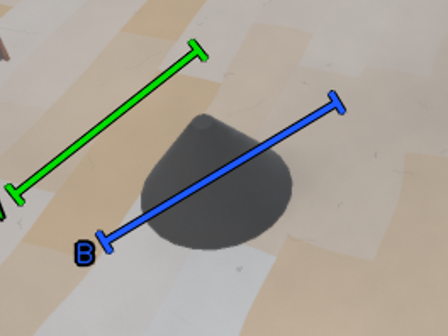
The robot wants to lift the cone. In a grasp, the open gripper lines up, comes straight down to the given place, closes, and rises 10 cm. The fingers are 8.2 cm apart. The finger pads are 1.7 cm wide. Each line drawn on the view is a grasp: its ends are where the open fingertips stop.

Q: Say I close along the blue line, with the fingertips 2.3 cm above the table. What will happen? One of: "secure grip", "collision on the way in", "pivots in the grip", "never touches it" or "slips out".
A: slips out
